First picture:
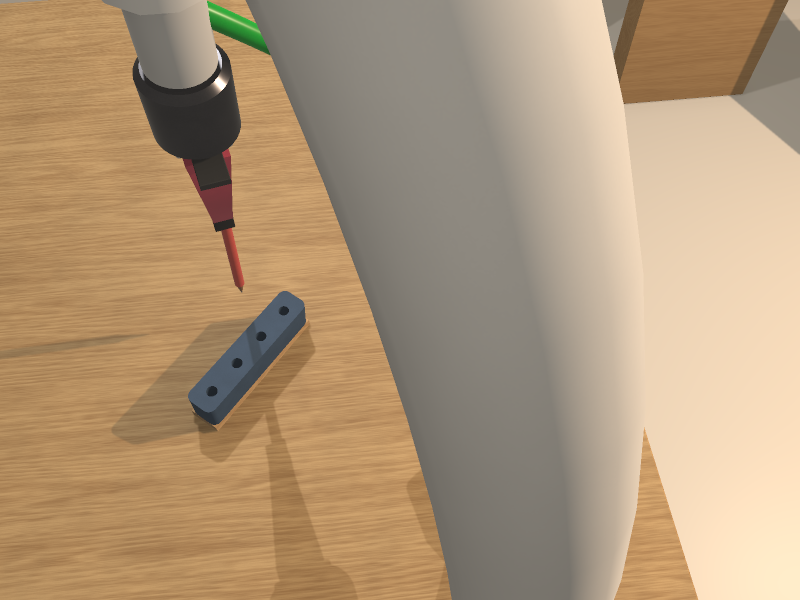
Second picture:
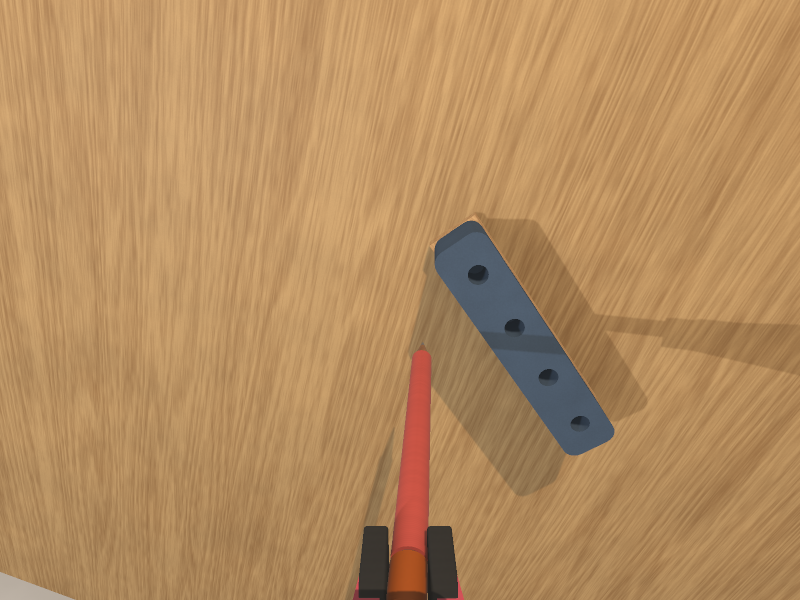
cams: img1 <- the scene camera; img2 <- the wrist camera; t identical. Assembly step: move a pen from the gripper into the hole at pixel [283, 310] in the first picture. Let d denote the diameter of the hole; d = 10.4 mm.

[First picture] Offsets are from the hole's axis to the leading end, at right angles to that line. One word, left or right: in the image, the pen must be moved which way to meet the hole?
right
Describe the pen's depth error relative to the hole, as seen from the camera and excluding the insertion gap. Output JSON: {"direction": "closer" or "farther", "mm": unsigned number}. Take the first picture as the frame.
{"direction": "farther", "mm": 24}
